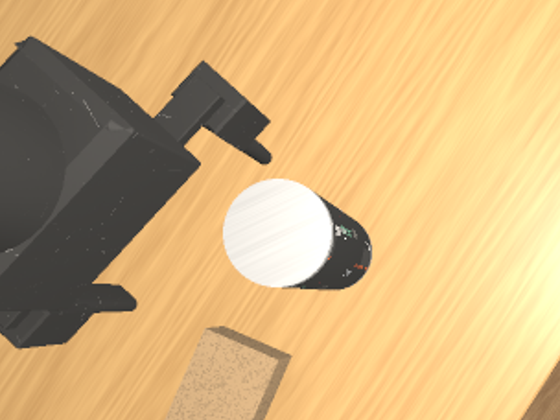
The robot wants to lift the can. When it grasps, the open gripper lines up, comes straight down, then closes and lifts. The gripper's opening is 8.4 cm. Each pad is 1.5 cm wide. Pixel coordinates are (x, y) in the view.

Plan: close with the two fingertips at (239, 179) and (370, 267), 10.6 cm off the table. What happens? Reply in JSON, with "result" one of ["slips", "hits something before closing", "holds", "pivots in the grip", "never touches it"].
{"result": "holds"}
